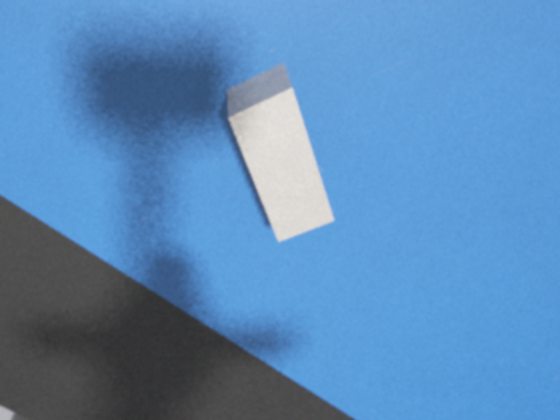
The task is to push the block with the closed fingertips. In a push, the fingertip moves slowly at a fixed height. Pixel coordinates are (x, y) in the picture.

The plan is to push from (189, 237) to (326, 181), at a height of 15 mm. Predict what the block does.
It slides, and turns counterclockwise by about 55° (seen from above).
